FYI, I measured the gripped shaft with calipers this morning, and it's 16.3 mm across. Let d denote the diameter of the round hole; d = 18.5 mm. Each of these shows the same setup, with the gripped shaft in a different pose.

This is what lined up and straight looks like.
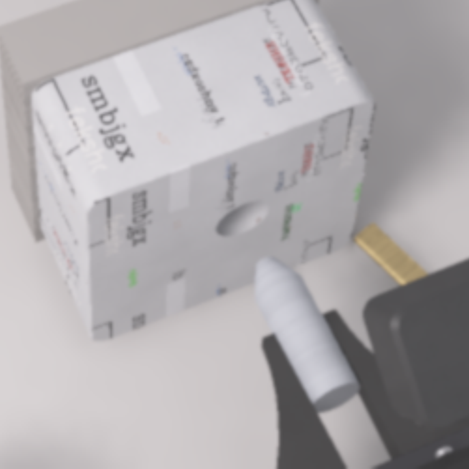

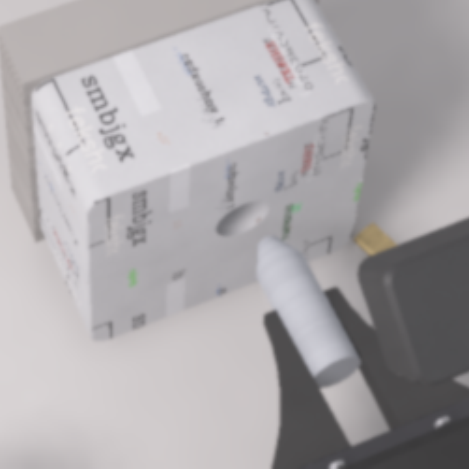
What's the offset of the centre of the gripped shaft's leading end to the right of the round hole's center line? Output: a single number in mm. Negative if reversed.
3.6
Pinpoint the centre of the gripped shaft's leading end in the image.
(267, 242)
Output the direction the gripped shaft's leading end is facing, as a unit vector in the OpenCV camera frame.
[-0.40, -0.72, 0.57]

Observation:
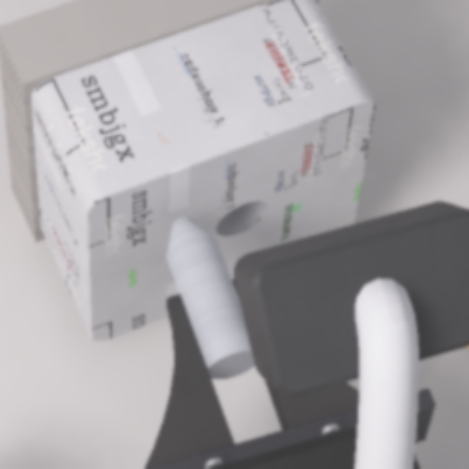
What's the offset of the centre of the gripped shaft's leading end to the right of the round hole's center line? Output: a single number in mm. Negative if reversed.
-17.1
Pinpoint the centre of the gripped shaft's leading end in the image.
(182, 222)
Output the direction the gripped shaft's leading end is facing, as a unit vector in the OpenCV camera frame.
[-0.30, -0.77, 0.57]

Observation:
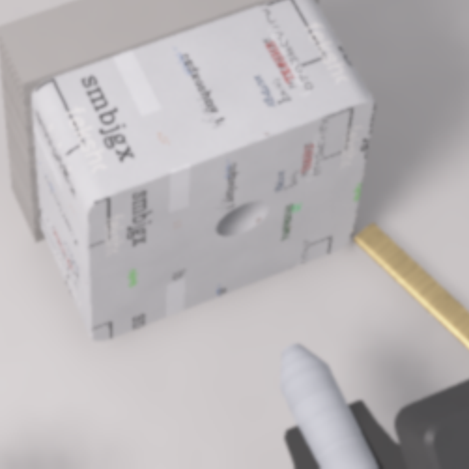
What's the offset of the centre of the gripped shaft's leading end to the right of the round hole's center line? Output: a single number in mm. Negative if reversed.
-5.1
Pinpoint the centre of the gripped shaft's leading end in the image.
(291, 349)
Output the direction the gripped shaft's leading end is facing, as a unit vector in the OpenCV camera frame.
[-0.38, -0.75, 0.55]

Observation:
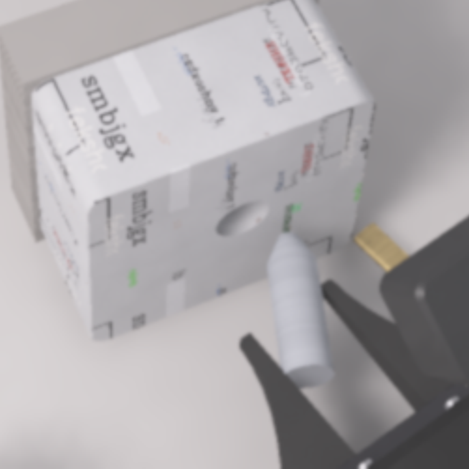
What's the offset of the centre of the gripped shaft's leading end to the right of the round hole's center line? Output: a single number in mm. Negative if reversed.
10.1
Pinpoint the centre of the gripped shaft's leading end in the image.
(288, 237)
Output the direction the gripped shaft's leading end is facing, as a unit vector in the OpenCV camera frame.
[-0.10, -0.79, 0.60]

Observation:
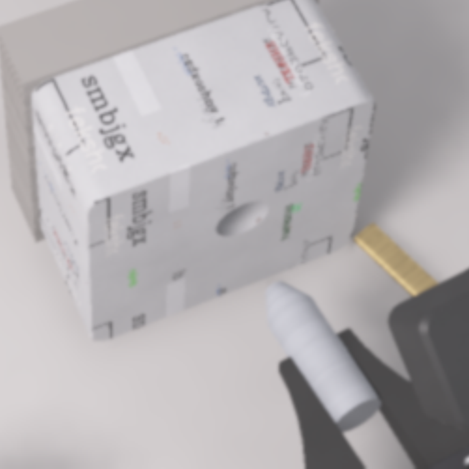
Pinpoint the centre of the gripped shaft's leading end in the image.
(274, 287)
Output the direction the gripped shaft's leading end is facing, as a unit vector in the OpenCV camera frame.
[-0.48, -0.69, 0.55]
